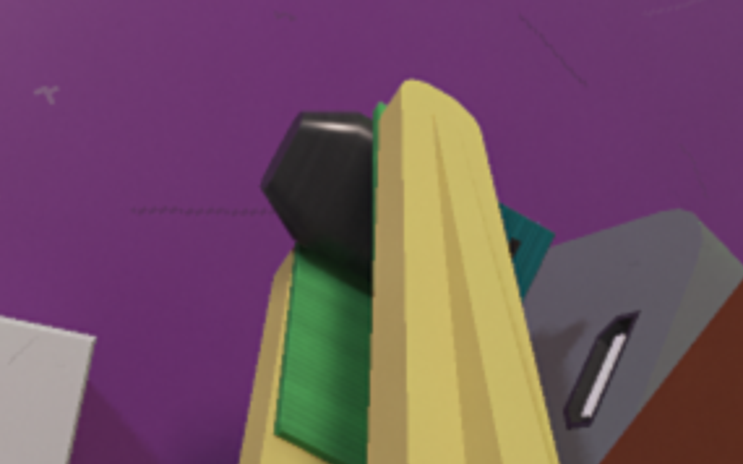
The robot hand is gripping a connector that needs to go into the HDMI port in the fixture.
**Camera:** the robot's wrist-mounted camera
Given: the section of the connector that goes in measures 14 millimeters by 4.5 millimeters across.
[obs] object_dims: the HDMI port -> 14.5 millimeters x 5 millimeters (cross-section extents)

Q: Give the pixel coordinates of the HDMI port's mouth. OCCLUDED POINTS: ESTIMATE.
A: [598, 369]

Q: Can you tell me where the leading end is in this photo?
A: [524, 283]

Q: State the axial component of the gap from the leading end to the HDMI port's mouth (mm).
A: 12

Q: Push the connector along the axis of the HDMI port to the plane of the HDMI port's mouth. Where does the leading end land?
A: [589, 350]

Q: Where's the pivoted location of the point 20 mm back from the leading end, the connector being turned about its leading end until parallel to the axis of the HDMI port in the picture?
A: [410, 166]

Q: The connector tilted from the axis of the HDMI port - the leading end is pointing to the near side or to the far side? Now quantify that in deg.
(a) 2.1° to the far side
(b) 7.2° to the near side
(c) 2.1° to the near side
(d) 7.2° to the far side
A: a

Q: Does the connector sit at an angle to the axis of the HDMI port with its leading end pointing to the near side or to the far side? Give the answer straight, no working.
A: far side

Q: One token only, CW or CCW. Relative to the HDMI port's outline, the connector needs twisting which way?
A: CCW

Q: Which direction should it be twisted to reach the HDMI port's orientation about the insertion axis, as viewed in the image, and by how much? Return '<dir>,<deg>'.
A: counterclockwise,30.4

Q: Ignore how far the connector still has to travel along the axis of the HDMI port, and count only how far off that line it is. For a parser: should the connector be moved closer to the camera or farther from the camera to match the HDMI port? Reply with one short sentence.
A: It should be moved closer to the camera.
